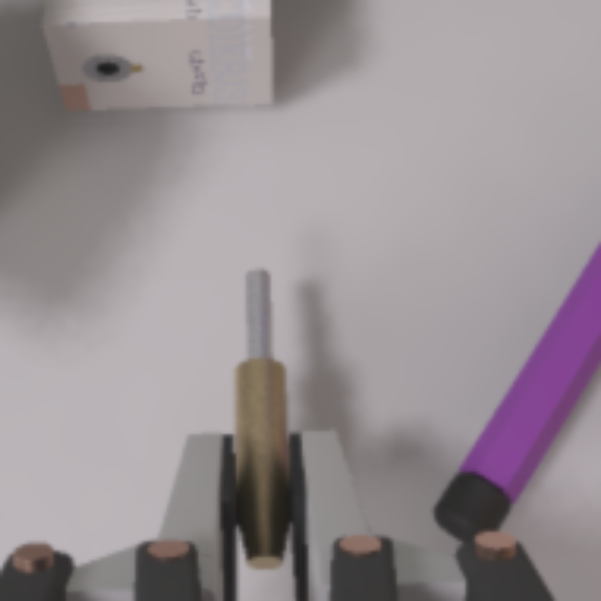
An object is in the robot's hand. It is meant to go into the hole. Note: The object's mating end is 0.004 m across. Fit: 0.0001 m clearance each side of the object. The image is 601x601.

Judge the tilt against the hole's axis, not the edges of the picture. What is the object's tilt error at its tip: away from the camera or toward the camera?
The tip is off by 11° away from the camera.

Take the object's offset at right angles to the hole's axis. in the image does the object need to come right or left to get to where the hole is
left
